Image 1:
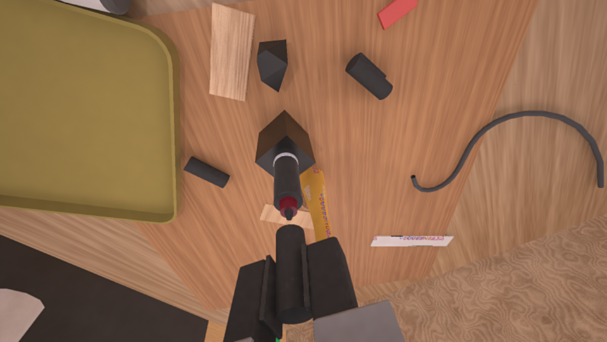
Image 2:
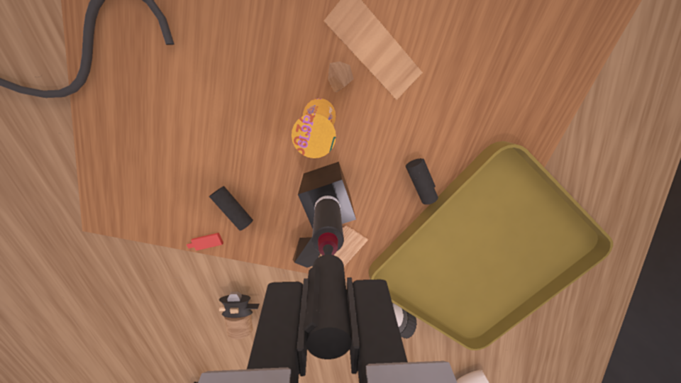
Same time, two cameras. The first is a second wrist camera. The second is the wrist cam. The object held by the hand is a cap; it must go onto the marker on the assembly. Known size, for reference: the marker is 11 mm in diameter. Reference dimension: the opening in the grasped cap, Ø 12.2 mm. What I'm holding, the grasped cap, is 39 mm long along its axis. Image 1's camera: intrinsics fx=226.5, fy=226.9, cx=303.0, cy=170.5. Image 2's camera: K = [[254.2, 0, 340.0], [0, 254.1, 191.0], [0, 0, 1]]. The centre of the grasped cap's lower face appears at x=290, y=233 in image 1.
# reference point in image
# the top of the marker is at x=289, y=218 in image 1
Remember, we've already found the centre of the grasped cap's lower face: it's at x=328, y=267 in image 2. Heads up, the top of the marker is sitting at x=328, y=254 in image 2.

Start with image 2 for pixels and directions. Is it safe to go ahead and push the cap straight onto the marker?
Yes. It's lined up and straight, so slide it straight on.
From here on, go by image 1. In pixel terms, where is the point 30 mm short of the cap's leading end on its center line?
x=293, y=292
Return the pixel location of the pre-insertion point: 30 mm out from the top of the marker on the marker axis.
x=292, y=269
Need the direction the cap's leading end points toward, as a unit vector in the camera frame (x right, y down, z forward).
[-0.10, -0.58, 0.81]
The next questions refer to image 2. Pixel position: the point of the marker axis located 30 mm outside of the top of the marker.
x=328, y=299
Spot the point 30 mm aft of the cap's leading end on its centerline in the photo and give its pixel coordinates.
x=328, y=321
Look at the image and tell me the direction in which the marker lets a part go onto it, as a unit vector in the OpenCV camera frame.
[-0.05, -0.37, 0.93]
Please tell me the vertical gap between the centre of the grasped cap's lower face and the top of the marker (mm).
10 mm
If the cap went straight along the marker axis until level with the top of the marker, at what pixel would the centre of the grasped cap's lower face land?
x=328, y=254
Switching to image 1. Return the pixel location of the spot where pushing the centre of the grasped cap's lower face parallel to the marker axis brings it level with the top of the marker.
x=289, y=218
